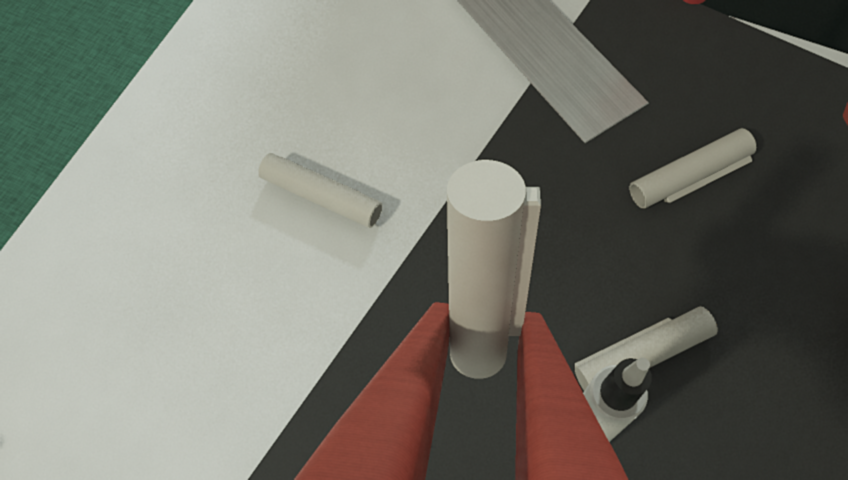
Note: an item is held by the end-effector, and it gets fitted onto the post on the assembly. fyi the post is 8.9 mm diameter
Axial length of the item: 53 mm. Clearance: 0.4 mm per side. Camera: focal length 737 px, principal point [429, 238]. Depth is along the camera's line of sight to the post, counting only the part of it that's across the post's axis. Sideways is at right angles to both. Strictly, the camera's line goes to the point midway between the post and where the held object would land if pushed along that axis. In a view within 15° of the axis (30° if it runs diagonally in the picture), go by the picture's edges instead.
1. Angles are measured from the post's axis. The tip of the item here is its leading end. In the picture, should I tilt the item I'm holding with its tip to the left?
Yes

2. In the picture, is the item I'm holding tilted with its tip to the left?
No

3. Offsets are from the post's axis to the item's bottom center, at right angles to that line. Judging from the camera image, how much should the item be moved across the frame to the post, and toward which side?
31.0 mm toward the right

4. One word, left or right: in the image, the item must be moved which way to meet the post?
right

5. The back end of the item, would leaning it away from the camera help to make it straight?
No
